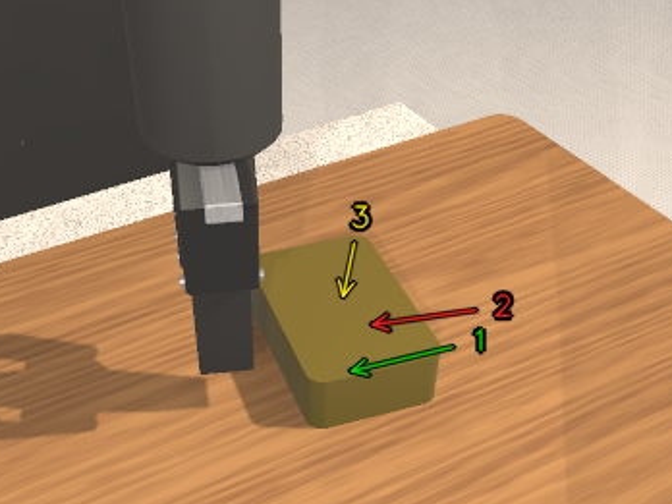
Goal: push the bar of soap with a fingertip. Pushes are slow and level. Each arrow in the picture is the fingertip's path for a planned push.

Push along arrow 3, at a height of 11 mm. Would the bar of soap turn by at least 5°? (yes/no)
no
